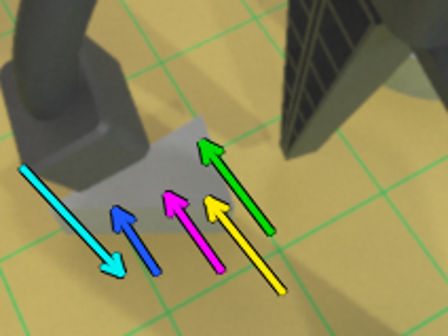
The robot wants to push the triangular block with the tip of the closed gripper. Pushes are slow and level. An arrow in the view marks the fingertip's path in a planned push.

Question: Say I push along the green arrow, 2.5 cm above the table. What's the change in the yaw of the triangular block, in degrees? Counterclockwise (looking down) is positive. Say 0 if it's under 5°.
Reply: 8
